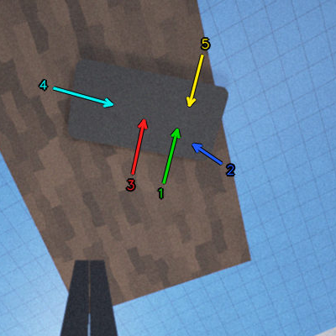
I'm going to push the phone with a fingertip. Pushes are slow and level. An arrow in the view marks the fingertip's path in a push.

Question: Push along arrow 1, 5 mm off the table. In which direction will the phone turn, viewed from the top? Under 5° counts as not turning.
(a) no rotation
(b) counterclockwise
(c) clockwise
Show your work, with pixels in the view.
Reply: The push goes from [163, 182] to [177, 129].
In the view, it goes mostly up.
The center of mass is at [146, 113].
The push's line passes right of the center of mass.
Pushing up, right of the center of mass, turns it counterclockwise.
Answer: b
